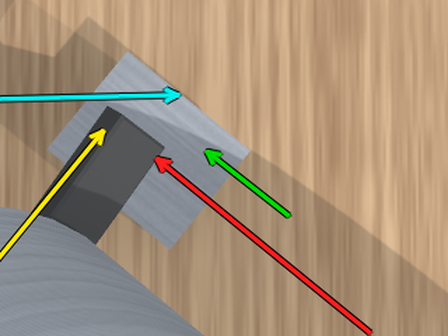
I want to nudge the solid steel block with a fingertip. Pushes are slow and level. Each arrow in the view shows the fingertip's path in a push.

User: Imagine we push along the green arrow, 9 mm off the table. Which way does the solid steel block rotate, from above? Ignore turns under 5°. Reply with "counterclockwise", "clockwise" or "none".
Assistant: counterclockwise
